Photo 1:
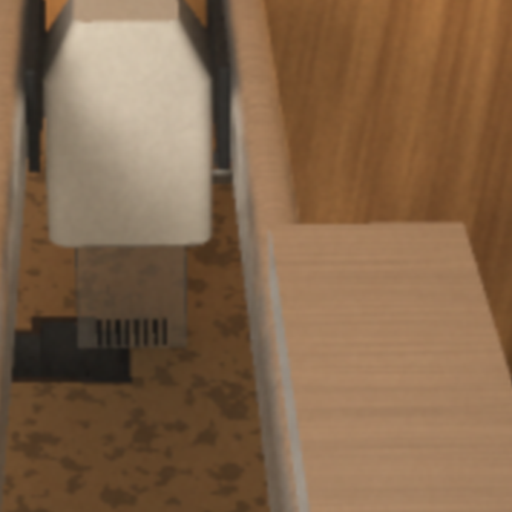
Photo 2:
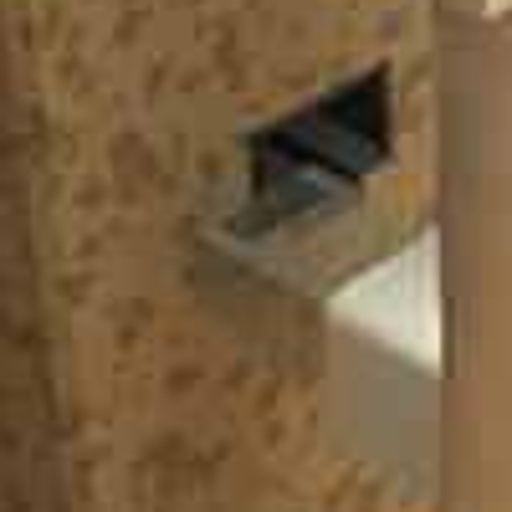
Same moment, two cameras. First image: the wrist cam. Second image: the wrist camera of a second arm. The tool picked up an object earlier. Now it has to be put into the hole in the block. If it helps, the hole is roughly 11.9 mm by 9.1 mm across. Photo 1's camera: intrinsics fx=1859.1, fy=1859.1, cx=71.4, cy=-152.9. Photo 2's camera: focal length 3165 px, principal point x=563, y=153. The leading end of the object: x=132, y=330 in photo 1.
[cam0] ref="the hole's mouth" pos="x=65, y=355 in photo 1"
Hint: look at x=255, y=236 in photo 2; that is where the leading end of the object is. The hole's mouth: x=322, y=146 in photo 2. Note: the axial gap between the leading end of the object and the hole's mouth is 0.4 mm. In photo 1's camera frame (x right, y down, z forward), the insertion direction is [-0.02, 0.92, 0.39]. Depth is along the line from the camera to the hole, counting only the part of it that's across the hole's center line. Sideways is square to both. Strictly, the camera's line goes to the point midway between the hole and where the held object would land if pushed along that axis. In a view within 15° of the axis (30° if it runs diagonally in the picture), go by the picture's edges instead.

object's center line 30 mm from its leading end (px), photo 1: x=127, y=89
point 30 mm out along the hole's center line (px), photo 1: x=69, y=112
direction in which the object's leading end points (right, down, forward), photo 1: [0.03, 0.92, 0.39]
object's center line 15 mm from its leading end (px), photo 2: x=407, y=318
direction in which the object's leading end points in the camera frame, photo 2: [-0.75, -0.36, 0.55]
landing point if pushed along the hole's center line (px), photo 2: x=251, y=234
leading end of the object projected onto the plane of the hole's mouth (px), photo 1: x=131, y=333
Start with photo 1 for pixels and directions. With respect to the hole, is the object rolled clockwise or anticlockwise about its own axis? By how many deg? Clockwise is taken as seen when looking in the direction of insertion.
clockwise, 1 deg
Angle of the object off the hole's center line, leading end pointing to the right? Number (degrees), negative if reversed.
3
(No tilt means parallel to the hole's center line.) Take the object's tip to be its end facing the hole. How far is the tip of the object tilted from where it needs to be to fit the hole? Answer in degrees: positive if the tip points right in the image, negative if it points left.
+3°
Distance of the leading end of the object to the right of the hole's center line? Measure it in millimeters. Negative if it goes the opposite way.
7.1
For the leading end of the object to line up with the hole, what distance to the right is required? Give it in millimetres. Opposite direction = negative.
-7.1
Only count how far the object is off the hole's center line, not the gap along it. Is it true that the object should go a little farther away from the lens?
No
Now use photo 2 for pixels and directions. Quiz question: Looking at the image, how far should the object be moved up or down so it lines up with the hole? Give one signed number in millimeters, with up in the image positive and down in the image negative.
+8.0 mm
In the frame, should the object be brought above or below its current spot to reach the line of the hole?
Above
